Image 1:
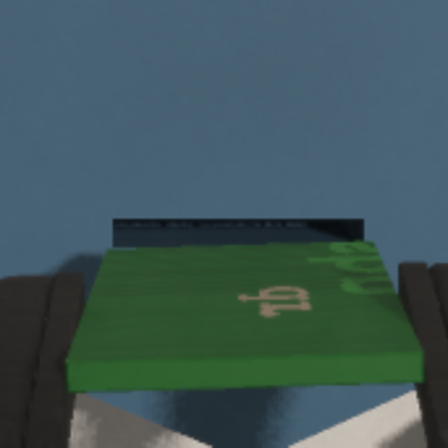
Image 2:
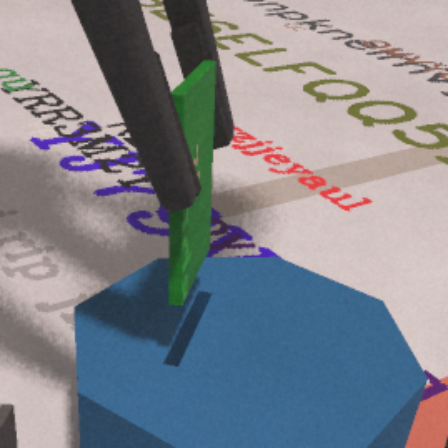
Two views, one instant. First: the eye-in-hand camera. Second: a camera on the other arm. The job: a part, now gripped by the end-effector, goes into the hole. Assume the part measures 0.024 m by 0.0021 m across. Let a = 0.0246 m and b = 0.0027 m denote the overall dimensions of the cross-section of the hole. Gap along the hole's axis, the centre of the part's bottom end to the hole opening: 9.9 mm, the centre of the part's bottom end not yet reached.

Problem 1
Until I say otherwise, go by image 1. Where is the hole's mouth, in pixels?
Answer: (239, 232)

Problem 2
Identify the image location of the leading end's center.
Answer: (240, 256)

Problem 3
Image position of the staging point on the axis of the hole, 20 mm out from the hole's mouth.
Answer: (263, 270)

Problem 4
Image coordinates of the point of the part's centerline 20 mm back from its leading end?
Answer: (242, 321)

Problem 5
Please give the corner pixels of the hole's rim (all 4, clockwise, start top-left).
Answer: (112, 219), (364, 218), (364, 246), (112, 247)

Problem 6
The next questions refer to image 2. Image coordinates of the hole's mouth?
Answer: (189, 326)

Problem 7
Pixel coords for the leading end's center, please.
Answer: (190, 275)

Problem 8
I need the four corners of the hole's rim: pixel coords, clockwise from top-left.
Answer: (198, 290), (212, 293), (178, 367), (163, 363)

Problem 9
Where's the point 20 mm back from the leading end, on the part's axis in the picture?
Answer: (192, 157)

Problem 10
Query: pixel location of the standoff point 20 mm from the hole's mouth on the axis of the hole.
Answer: (196, 224)

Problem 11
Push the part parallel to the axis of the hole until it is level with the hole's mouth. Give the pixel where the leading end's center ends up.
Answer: (187, 323)

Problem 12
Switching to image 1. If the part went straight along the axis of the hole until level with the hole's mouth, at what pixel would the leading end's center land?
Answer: (230, 238)

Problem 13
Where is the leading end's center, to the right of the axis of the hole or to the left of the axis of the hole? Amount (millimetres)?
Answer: 1 mm left

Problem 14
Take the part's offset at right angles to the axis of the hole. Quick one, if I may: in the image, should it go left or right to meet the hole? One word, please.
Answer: right

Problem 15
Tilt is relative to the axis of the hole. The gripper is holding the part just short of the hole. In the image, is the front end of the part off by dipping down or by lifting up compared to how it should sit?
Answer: up

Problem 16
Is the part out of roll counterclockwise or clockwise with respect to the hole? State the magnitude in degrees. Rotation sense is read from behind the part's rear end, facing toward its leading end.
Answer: 3° counterclockwise

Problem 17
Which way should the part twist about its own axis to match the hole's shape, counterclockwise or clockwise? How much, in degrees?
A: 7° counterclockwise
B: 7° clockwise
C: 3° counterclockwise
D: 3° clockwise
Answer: D

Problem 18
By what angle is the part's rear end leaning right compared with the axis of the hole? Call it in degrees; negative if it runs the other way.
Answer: -5

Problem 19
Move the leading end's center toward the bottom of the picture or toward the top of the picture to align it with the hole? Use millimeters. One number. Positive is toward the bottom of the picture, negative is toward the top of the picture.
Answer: -1

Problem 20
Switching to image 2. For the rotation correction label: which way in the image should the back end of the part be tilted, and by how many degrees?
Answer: Right, 3°
